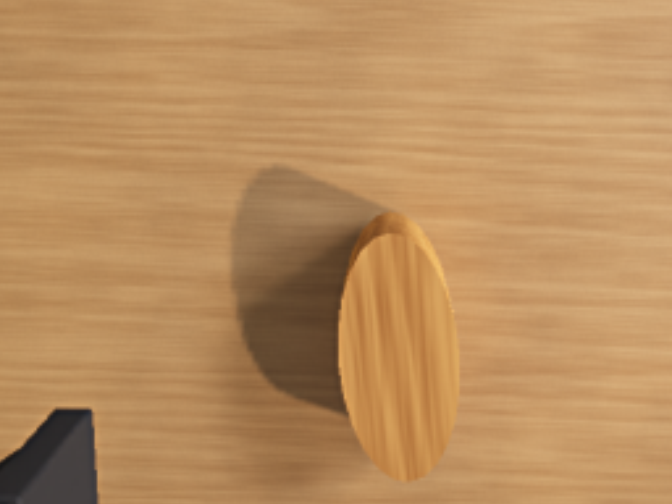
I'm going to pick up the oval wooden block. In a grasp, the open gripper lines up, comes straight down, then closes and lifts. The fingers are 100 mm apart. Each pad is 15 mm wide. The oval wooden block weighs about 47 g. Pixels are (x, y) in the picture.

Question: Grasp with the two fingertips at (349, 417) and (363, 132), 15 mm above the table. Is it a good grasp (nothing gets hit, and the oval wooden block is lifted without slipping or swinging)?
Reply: No
